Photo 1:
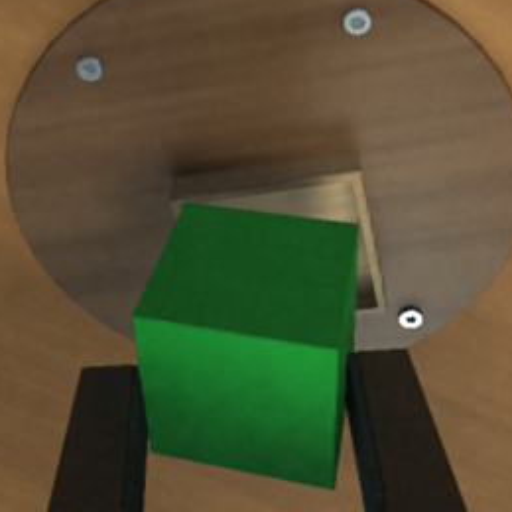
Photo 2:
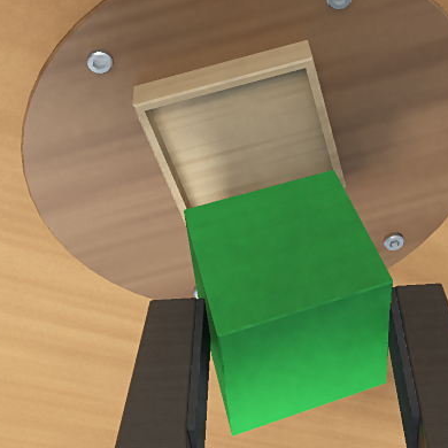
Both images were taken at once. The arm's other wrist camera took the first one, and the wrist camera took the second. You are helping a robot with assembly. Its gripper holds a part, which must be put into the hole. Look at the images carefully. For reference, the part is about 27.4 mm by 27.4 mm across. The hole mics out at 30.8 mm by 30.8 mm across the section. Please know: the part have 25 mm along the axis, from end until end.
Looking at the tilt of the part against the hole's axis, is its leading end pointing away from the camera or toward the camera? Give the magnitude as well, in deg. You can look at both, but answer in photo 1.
Away, 2°
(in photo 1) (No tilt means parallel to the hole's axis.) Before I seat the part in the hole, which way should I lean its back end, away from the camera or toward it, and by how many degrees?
Away from the camera, by 2 degrees.
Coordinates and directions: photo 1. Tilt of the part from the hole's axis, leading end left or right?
Right
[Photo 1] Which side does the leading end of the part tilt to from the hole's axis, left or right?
Right
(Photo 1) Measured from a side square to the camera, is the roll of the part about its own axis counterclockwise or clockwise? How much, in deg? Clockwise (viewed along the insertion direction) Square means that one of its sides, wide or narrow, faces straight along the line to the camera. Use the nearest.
Counterclockwise, 13°
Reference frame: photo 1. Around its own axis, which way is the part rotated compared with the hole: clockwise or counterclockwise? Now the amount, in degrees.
Clockwise, 10°
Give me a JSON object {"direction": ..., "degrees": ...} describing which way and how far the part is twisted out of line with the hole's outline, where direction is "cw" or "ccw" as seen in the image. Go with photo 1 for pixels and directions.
{"direction": "cw", "degrees": 10}
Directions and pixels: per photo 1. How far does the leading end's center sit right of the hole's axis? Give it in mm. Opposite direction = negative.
-1.8
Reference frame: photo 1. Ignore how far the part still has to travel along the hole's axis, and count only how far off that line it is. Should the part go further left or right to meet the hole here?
right
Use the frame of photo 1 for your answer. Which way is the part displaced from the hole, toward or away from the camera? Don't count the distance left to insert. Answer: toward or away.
toward
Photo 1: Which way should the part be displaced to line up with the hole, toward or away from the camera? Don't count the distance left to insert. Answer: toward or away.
away
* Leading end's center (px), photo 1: (271, 278)
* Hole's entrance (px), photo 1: (282, 258)
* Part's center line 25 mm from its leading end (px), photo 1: (235, 406)
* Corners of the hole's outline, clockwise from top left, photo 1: (180, 205), (352, 181), (378, 307), (220, 326)
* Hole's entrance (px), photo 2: (246, 150)
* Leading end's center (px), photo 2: (264, 240)
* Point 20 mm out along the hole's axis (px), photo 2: (255, 228)
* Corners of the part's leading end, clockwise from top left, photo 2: (183, 208), (333, 168), (333, 268), (199, 308)
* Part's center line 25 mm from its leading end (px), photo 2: (310, 362)
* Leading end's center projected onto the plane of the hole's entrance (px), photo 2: (256, 185)
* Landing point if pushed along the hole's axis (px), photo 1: (272, 218)
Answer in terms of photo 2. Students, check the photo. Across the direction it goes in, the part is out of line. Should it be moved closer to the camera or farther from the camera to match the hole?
Closer
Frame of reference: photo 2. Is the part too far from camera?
Yes
